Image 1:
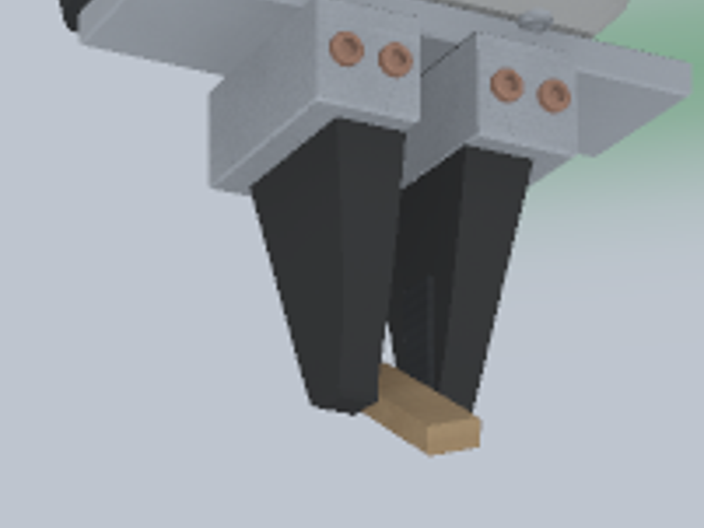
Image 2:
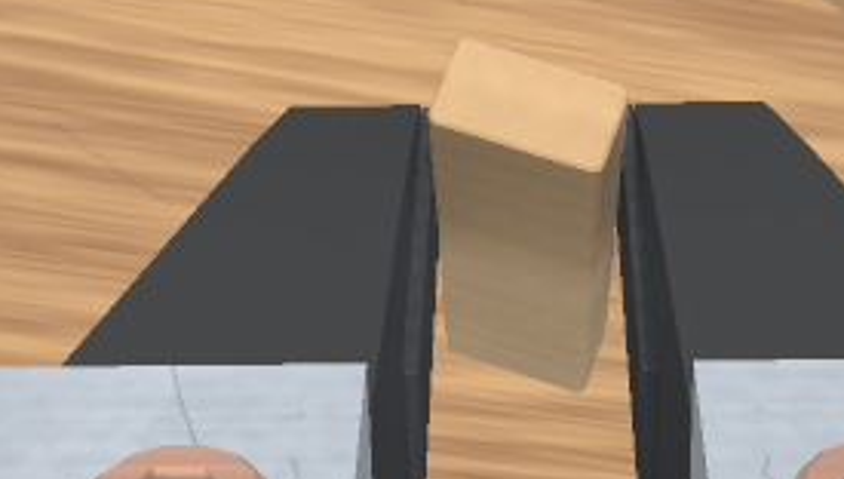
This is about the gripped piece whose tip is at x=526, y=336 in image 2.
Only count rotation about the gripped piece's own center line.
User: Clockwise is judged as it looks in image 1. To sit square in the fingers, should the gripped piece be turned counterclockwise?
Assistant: No

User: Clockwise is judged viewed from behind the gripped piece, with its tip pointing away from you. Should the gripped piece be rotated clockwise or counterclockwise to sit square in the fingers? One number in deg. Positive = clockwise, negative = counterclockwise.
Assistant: -19

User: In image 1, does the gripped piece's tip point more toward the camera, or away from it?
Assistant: Toward

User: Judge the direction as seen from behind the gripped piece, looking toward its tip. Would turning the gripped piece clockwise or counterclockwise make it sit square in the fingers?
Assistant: Counterclockwise

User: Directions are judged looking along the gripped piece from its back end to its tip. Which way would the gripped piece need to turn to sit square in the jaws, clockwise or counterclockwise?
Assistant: Counterclockwise
